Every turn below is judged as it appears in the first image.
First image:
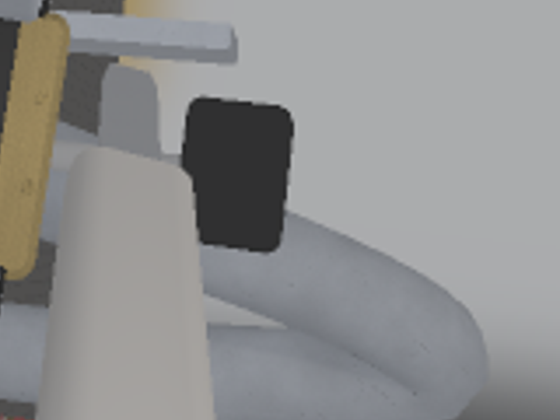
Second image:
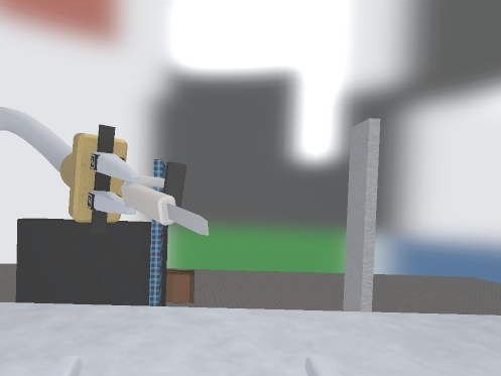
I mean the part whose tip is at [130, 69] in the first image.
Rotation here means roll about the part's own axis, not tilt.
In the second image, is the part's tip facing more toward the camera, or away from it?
Toward
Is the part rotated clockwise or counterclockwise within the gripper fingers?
Clockwise
